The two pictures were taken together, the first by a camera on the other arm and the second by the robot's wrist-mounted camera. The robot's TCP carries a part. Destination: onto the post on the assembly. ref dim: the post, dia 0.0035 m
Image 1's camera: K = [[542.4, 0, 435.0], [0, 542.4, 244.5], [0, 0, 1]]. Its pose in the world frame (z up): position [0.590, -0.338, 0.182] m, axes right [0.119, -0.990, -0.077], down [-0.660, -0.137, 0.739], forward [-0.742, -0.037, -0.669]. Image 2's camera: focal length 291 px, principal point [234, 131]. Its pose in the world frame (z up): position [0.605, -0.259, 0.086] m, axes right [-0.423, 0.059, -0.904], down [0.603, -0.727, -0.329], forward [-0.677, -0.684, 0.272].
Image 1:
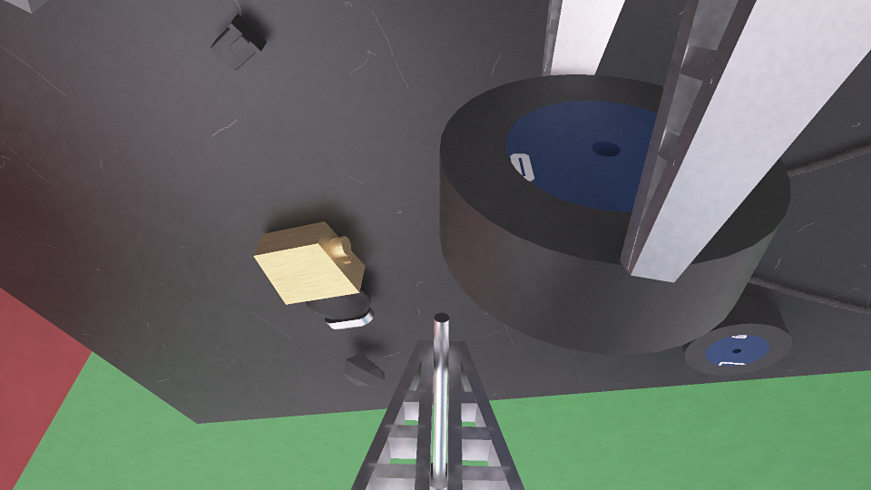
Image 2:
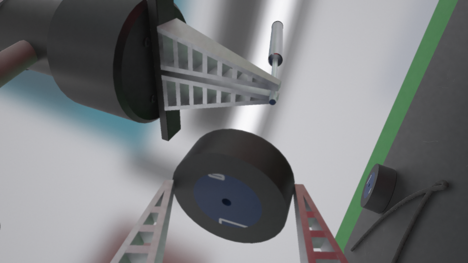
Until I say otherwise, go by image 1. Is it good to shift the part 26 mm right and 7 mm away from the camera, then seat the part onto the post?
No. That move goes the wrong way. Swing the part's rear end 11° away from the camera, pivoting on its leading end. Move the part 26 mm left and 7 mm away from the camera. Then guide it straight on.
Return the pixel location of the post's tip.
[441, 317]
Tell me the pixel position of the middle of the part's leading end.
[584, 237]
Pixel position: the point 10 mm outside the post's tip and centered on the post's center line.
[442, 280]
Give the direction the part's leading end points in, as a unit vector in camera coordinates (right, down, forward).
[0.01, 0.73, 0.68]
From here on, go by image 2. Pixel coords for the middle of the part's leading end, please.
[240, 174]
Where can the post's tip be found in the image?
[272, 102]
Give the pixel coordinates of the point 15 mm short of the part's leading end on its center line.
[229, 196]
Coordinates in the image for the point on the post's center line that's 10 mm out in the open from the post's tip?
[271, 112]
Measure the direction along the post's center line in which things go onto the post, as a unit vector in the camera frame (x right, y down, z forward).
[0.14, -0.57, 0.81]
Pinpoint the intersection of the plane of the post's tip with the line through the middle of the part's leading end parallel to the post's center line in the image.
[246, 139]
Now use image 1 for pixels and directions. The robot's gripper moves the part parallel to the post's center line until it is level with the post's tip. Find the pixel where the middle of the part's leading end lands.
[564, 354]
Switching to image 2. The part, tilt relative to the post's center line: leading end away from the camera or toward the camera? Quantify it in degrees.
Away, 1°
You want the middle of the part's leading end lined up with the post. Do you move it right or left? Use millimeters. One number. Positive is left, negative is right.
-11
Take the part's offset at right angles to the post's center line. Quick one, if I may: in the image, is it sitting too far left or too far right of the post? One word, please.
left
